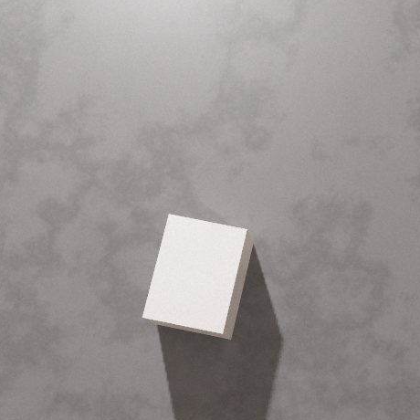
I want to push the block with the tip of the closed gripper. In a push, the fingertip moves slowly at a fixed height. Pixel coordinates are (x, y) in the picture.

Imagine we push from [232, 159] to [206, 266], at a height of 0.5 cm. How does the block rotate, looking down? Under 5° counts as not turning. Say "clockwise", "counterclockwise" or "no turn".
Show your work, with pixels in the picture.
In the picture, it goes mostly down.
The center of mass is at [200, 278]. Projected to the push's height, it's at [203, 281].
The push's line passes through the center of mass.
Pushing down, through the center of mass, slides it with almost no turn.
Answer: no turn
